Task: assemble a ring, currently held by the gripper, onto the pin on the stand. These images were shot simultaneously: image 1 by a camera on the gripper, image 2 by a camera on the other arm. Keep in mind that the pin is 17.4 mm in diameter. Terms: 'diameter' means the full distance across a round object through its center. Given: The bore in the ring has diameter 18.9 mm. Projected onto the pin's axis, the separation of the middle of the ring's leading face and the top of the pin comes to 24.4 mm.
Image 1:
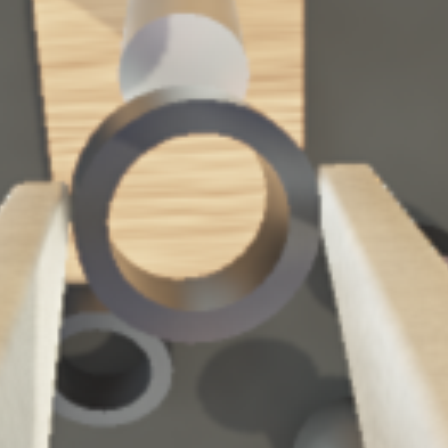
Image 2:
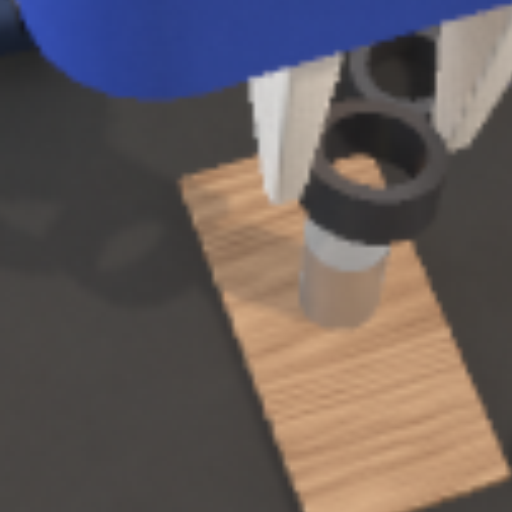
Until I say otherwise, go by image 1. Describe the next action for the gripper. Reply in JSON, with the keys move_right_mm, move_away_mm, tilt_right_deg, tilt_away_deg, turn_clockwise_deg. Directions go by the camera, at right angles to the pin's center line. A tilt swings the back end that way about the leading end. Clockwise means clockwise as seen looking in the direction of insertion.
{"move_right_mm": 0.3, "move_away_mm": -5.6, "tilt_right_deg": -8, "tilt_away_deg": 14, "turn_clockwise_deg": 0}
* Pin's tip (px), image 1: (183, 75)
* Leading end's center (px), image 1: (184, 199)
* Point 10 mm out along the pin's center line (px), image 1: (184, 104)
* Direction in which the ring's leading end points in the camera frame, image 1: [-0.15, -0.25, 0.96]
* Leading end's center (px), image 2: (367, 193)
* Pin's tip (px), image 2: (348, 231)
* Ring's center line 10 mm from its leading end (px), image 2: (374, 153)
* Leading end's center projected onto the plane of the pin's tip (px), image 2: (357, 256)
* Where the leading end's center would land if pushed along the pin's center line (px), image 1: (182, 114)
